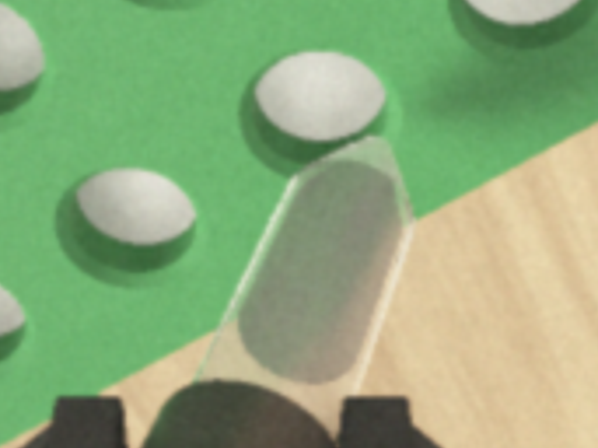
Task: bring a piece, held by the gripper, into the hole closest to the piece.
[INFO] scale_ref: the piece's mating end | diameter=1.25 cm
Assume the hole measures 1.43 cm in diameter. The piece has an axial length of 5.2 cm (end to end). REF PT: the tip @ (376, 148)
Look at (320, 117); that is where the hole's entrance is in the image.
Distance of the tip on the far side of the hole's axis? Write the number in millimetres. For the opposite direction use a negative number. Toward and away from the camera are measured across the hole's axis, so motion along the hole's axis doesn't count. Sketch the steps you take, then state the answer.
Tip at (376, 148), hole at (320, 117)
Gap along the axis ≈ 5.2 mm
Pushed straight in, it lands at (375, 121)
Its miss has a component of 3.6 px away from the camera
Scale that way ≈ 8.14 px/mm
Offset = 3.6 / 8.14 = 0.4 mm
Answer: 0.4

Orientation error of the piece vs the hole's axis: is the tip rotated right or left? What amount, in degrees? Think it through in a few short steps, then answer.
Tip at (376, 148)
30 mm back along its center line: (293, 346)
If it were straight, that would be at (384, 352)
The difference has a component of 91.6 px left
At about 12.2 px/mm, that's 91.6 / 12.2 = 7.5 mm
Its tail end leans asin(7.5 / 30) = 14° that way, so its tip points right
Answer: right, 14°

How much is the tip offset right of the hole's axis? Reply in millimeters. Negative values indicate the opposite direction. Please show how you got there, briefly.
Tip at (376, 148), hole at (320, 117)
Gap along the axis ≈ 5.2 mm
Pushed straight in, it lands at (375, 121)
Its miss has a component of 55.0 px right
Scale that way ≈ 9.63 px/mm
Offset = 55.0 / 9.63 = 5.7 mm
Answer: 5.7
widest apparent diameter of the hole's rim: 137 px
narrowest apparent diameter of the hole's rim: 116 px
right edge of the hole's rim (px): (388, 117)
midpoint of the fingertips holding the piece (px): (233, 432)
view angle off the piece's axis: 36°
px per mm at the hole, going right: 9.6
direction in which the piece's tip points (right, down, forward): [0.28, -0.53, 0.80]
